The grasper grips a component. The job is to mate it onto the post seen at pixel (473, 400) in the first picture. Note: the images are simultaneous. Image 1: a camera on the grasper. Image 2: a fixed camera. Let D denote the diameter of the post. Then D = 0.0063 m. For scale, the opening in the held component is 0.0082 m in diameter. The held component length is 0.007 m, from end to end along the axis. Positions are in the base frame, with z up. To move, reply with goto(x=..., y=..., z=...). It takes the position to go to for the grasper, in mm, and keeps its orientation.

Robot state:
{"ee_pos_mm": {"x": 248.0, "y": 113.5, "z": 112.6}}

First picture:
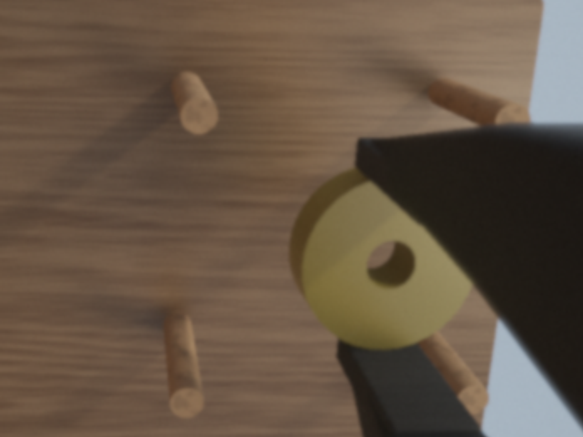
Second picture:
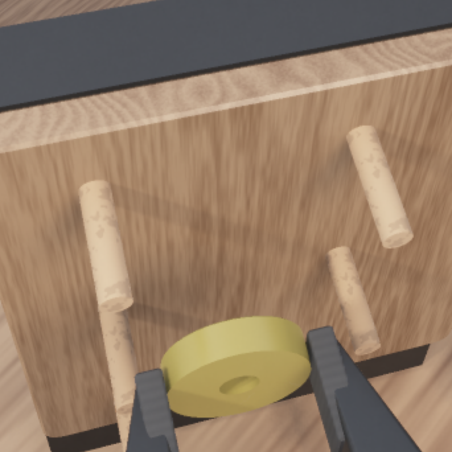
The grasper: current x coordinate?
248.0
